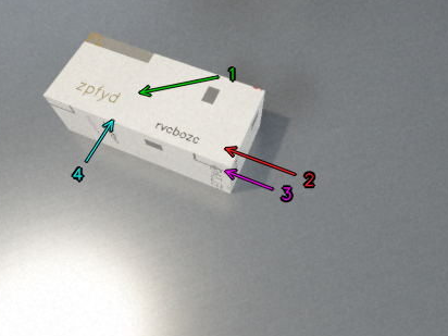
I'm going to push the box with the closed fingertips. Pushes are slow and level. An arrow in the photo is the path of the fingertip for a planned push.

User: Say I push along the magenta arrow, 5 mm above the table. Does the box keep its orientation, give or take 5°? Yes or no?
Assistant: Yes
